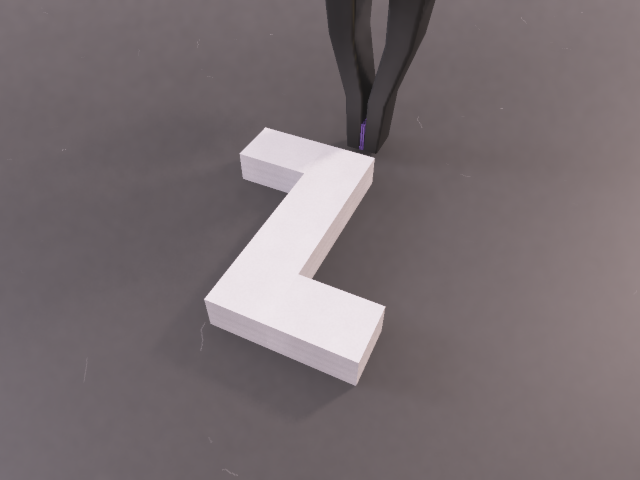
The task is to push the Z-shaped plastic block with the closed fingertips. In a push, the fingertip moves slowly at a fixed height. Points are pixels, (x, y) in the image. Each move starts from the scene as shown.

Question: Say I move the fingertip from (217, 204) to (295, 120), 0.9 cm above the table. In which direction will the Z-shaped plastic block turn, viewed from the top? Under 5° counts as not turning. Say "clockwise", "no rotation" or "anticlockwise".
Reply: clockwise

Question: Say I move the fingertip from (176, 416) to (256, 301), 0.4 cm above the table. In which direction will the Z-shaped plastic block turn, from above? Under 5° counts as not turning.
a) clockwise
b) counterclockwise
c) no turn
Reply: c

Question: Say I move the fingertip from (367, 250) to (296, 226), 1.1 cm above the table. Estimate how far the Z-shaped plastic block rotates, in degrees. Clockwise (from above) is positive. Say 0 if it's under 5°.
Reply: 0

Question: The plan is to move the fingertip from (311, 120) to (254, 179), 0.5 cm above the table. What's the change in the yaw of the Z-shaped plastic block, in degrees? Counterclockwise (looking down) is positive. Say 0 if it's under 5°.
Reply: 15

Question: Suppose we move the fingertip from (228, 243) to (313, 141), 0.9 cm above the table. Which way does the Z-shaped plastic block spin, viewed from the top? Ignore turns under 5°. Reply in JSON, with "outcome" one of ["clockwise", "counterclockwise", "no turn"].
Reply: {"outcome": "clockwise"}

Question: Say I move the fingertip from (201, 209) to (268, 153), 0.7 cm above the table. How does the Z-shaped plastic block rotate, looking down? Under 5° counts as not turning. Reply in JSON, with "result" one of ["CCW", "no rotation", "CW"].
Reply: {"result": "CW"}

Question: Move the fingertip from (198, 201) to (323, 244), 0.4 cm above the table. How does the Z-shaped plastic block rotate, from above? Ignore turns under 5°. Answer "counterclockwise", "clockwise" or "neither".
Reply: neither

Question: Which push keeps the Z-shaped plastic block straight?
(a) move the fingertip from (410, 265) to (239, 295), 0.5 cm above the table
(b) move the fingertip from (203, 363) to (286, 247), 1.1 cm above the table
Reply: (b)

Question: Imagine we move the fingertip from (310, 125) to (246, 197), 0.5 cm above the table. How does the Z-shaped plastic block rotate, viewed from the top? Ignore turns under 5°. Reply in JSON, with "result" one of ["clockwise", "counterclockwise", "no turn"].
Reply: {"result": "counterclockwise"}

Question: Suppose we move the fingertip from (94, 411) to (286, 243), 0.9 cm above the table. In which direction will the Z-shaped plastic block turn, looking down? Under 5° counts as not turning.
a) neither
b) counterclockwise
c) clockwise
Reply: a
